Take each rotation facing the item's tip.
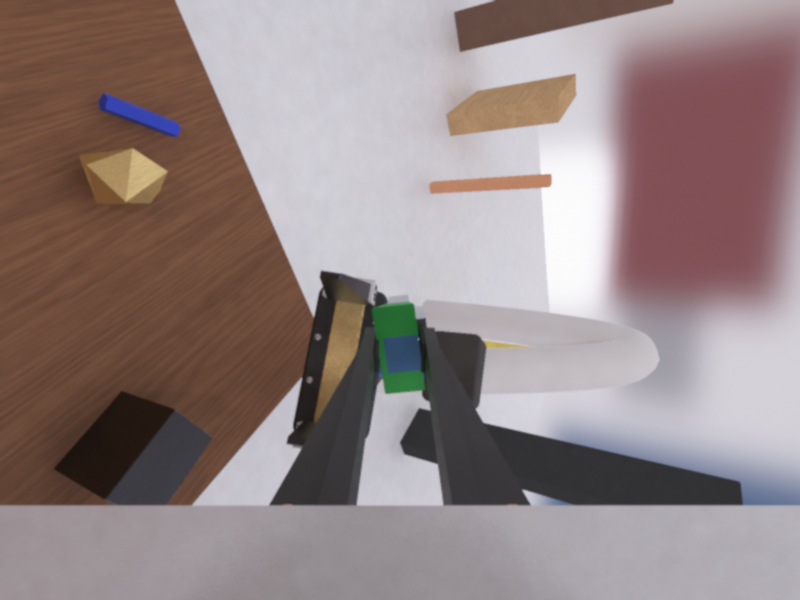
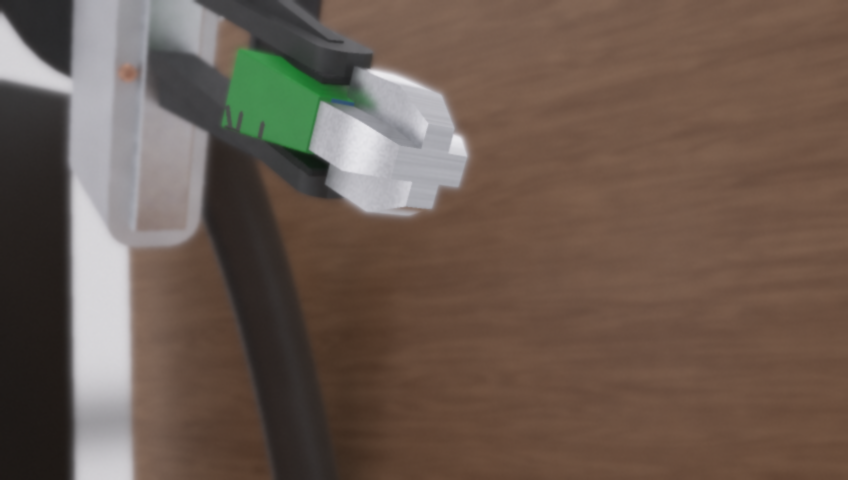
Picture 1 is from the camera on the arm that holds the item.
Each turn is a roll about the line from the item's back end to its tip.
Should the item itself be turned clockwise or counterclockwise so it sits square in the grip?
Counterclockwise
